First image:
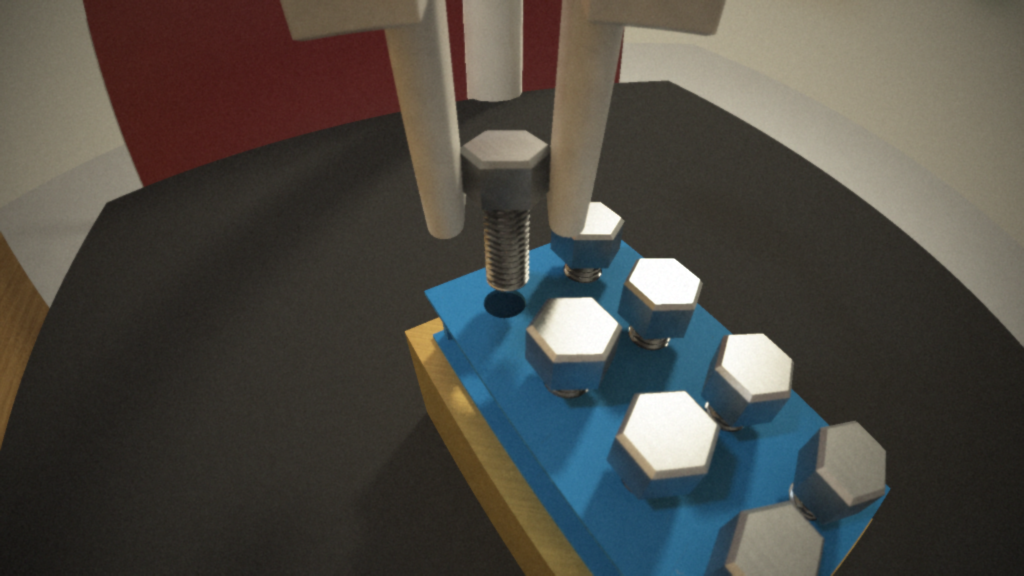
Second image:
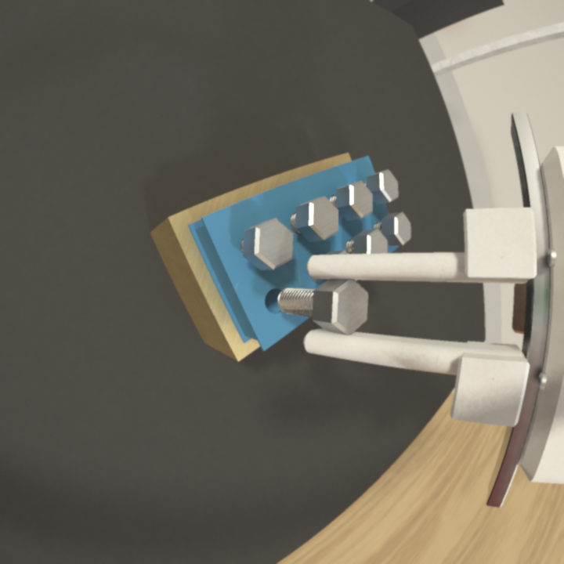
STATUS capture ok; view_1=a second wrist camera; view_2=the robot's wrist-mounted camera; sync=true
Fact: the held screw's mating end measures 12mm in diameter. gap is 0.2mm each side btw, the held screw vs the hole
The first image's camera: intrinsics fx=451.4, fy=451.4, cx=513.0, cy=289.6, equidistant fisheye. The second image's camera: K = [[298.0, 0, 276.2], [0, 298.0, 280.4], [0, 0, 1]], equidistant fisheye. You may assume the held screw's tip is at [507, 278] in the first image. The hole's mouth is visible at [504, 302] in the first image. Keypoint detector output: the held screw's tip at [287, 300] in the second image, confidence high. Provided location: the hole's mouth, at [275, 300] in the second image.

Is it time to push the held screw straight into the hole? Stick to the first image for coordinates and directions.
Not yet. Move the held screw 0.8 mm left. Then push it straight in.
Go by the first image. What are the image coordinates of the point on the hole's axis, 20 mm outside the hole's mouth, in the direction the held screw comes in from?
[503, 248]
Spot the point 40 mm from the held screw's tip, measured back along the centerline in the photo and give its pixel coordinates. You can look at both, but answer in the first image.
[505, 144]
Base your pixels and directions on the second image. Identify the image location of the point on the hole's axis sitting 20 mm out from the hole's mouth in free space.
[301, 304]
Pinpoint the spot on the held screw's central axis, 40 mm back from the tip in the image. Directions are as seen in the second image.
[353, 307]
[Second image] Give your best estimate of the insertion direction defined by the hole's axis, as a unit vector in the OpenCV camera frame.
[-0.56, -0.01, 0.83]
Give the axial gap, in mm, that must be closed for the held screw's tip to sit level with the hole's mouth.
9.7 mm
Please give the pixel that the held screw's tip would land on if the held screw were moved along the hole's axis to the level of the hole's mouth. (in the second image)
[275, 299]
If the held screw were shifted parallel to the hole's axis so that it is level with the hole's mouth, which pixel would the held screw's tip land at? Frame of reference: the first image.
[507, 303]
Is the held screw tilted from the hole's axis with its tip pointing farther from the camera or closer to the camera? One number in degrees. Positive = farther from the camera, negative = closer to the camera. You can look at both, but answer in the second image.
0
